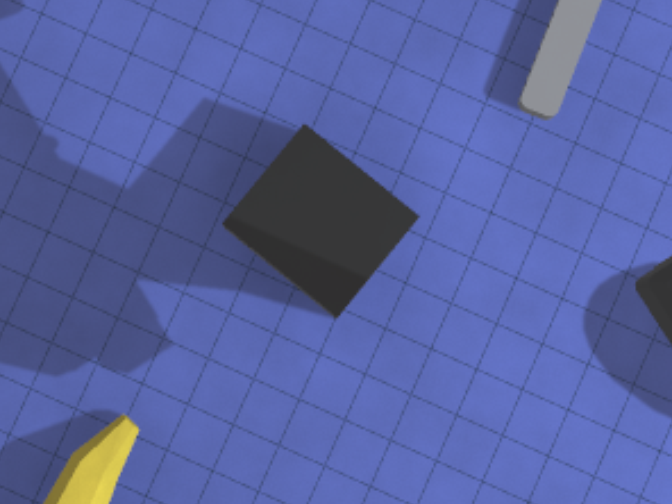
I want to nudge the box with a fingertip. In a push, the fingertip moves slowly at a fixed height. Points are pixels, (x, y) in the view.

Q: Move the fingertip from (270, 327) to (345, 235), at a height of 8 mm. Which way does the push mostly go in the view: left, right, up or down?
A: up

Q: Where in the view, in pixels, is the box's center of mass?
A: (320, 222)

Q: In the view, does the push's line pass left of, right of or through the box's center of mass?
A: Right of it

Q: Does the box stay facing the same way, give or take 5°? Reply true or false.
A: false
